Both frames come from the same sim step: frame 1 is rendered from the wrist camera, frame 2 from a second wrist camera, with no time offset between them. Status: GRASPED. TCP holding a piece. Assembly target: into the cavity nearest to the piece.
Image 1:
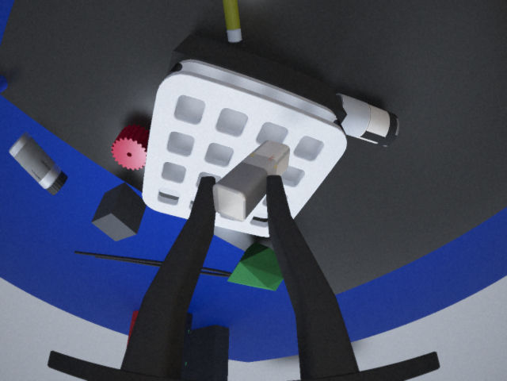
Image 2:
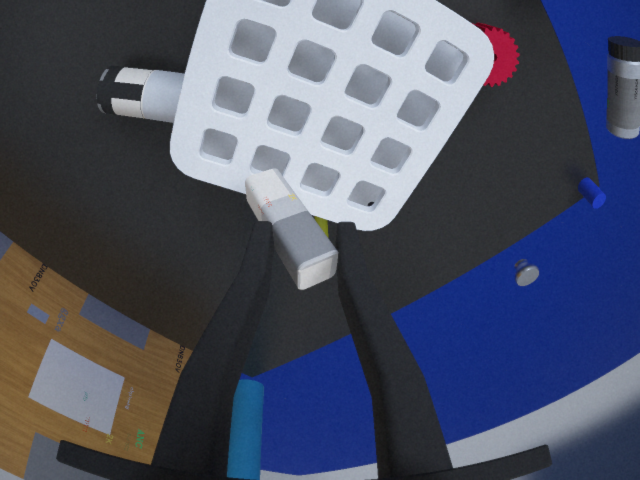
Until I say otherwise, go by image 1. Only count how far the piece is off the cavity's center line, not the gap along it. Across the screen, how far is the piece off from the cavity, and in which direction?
1.2 mm to the right
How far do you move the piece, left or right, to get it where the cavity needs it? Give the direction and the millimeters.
1.2 mm left
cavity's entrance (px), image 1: (272, 136)
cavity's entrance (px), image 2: (269, 164)
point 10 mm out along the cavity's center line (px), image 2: (267, 174)
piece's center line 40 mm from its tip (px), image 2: (305, 252)
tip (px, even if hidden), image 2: (262, 185)
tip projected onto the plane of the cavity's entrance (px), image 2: (266, 164)
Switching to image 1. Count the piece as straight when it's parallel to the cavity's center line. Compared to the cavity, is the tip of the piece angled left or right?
Right.
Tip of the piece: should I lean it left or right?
Left.
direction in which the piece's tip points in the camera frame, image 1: [0.47, -0.52, 0.72]
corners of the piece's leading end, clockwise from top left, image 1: (265, 139), (290, 146), (287, 169), (264, 162)
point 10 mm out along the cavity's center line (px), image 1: (273, 145)
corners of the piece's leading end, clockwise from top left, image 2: (245, 177), (277, 167), (278, 192), (248, 202)
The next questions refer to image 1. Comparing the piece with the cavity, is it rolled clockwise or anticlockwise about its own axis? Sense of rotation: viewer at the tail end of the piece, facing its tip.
anticlockwise
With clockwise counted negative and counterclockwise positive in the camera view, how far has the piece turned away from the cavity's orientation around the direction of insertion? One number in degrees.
+22°
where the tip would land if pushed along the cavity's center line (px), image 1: (274, 135)
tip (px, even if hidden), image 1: (276, 154)
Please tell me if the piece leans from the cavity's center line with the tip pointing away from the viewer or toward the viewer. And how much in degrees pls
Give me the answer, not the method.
away, 14°
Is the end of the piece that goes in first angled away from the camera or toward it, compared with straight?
away
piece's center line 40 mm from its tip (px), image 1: (239, 192)
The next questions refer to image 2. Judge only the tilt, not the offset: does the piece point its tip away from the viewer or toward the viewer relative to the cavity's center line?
toward
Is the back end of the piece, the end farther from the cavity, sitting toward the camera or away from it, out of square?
Away from it
